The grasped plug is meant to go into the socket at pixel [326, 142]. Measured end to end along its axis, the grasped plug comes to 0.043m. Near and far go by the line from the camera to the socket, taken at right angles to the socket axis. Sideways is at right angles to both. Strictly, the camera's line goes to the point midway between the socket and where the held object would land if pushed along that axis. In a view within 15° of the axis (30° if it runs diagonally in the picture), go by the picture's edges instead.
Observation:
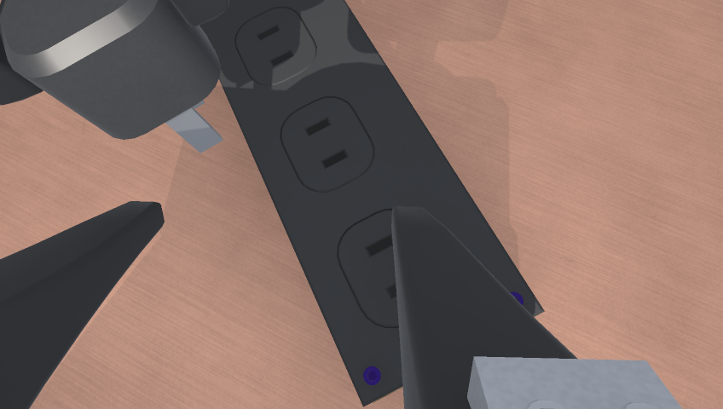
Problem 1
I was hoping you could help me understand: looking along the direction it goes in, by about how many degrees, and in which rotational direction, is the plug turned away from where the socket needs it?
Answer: 3° counterclockwise

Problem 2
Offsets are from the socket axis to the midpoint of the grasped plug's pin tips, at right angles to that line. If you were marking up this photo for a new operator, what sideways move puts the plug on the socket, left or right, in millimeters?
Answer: Right, 24.7 mm

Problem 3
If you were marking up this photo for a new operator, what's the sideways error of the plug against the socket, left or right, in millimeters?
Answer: Left, 24.7 mm

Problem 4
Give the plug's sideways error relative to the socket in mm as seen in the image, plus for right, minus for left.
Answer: -24.7 mm

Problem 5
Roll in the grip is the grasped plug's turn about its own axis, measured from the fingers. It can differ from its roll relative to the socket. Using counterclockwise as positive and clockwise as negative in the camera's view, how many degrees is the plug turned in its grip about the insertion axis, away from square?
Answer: +9°

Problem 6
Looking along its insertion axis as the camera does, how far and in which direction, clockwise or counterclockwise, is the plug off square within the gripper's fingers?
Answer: It's 9° counterclockwise off square in the fingers.

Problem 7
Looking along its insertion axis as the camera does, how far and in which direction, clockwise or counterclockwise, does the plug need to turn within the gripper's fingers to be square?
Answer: It needs to turn 9° clockwise in the fingers.
